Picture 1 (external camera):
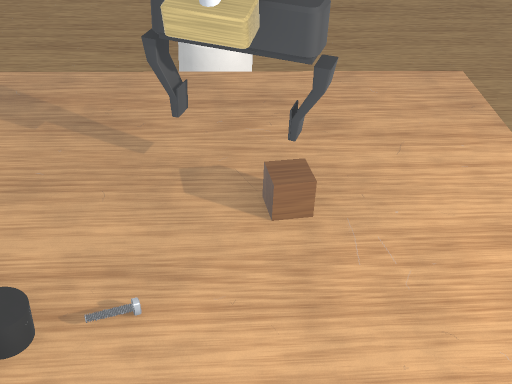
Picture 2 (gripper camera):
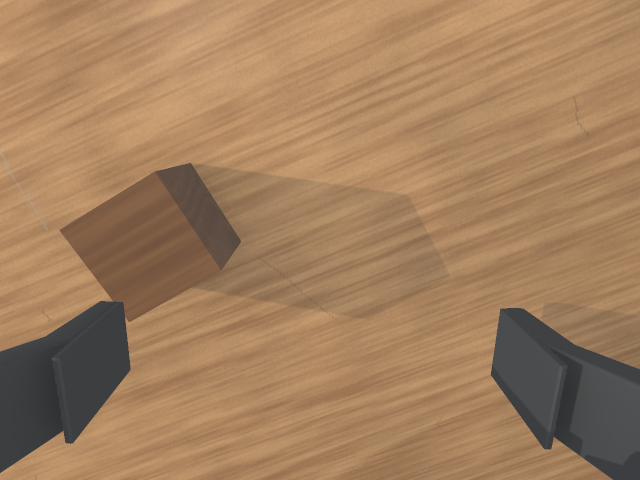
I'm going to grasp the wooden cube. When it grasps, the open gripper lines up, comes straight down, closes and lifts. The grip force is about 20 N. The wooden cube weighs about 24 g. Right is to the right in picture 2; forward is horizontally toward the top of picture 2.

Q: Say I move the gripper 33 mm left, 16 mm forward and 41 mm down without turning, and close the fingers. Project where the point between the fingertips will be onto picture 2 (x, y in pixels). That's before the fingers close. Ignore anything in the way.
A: (215, 237)

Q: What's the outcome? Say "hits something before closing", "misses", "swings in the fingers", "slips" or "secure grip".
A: secure grip

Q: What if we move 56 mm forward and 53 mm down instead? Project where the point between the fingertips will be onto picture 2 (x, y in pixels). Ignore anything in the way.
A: (313, 115)

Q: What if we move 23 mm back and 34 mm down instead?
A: (313, 350)

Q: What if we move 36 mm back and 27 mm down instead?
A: (313, 395)

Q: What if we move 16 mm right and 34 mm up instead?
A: (406, 434)
